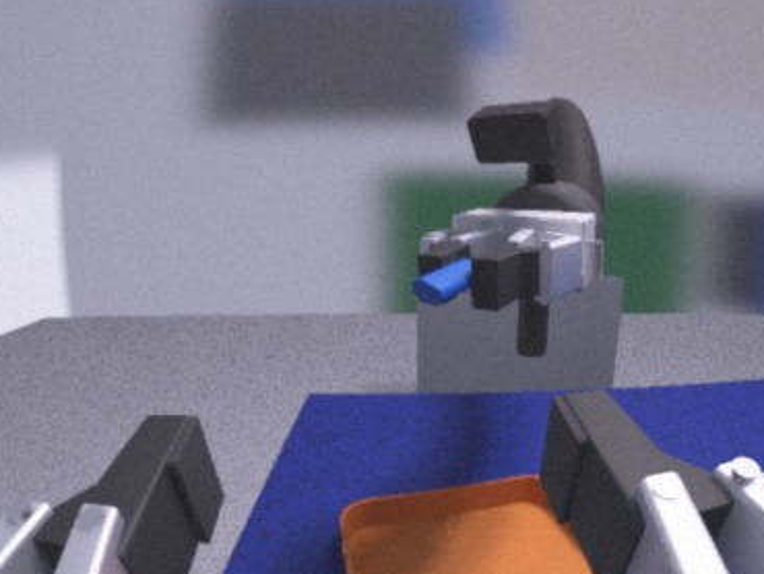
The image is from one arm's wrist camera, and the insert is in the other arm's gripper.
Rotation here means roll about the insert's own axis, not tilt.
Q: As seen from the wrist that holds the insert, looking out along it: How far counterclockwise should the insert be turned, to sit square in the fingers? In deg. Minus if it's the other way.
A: -24
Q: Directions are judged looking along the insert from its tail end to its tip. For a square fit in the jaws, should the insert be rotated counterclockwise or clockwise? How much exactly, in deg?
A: Clockwise, 24°
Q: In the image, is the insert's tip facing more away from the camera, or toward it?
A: Toward
